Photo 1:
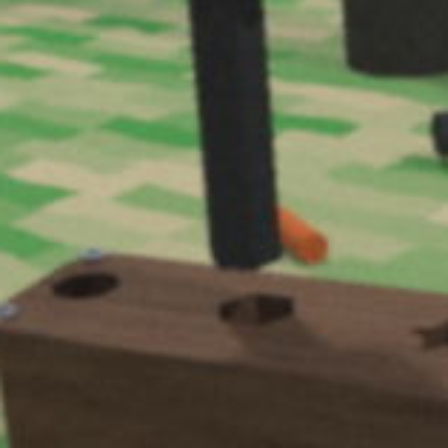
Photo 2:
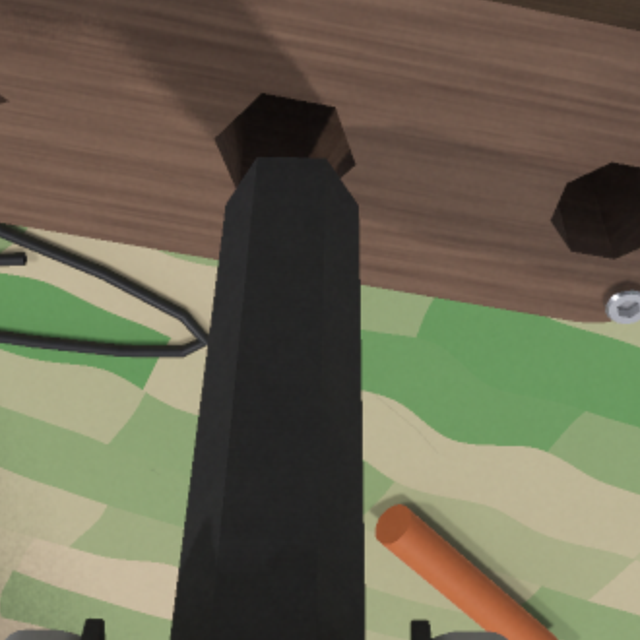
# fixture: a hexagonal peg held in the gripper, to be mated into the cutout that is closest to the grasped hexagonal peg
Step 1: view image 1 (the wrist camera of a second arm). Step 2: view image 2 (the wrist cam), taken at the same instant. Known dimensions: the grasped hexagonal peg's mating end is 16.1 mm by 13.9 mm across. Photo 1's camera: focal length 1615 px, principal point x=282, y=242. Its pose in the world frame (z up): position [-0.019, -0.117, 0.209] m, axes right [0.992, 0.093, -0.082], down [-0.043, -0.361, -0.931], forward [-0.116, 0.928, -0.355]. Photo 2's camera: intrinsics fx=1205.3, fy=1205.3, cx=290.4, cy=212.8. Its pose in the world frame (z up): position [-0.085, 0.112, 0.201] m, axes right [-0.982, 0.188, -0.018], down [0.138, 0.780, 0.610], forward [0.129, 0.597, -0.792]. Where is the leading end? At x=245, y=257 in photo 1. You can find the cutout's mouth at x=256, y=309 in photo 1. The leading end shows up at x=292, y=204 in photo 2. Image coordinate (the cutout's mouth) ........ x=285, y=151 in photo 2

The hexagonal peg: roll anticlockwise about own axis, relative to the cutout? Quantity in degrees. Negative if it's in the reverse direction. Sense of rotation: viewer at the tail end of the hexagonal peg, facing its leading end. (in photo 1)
+13
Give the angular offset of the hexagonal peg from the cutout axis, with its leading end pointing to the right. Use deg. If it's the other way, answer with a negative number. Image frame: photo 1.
-1
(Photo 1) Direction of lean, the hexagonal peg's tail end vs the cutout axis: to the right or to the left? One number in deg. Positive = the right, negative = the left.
+1
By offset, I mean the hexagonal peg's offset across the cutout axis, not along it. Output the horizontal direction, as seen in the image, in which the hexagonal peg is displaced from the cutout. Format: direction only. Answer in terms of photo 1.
left
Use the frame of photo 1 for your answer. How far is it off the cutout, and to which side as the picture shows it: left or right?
1.2 mm to the left
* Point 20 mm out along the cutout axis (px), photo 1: x=248, y=221
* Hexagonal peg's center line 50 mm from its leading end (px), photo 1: x=227, y=26
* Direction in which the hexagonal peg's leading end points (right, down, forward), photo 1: [0.07, 0.93, 0.36]
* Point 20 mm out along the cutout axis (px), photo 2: x=281, y=250
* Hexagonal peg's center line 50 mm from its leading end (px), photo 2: x=272, y=549
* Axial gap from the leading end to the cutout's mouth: 12.0 mm
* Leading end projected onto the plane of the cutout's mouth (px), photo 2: x=293, y=148
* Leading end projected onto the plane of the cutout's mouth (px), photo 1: x=250, y=309
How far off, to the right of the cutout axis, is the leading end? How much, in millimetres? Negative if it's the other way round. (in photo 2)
+1.1
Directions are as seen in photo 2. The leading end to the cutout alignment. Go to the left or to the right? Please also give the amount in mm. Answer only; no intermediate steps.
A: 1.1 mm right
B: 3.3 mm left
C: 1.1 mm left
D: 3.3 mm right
C
